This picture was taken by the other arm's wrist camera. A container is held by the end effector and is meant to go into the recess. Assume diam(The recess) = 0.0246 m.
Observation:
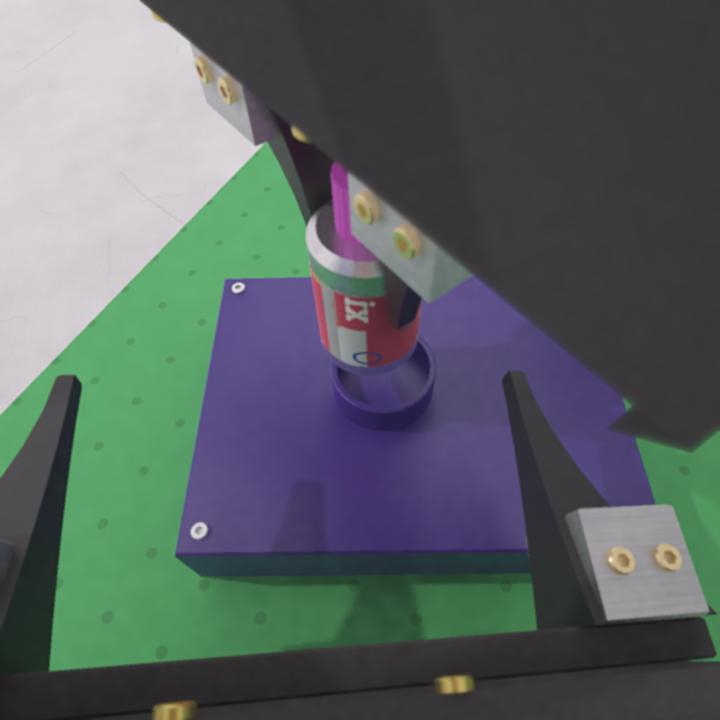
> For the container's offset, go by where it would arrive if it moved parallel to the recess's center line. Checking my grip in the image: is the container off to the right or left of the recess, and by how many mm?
Left, 3 mm

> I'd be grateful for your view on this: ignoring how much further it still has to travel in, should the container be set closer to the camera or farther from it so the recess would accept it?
closer
